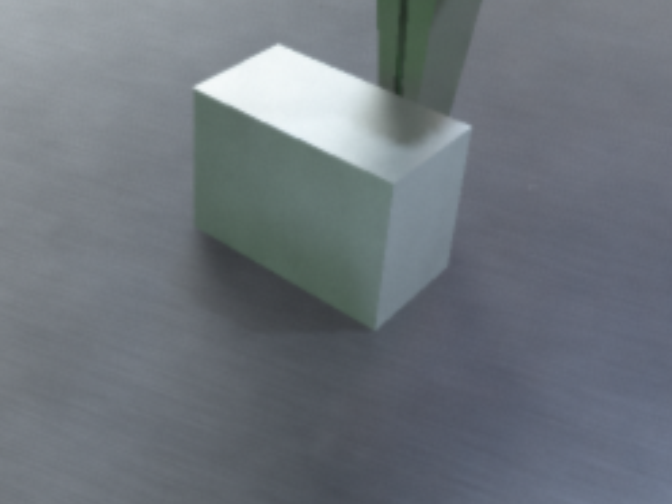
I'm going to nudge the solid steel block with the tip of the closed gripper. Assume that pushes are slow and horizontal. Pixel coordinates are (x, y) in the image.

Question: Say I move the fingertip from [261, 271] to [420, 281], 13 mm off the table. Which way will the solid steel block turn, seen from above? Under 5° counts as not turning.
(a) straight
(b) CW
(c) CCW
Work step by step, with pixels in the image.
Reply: In the image, it goes mostly right.
The center of mass is at [323, 179]. Projected to the push's height, it's at [321, 205].
The push's line passes below the center of mass.
Pushing right, below the center of mass, turns it counterclockwise.
Answer: c
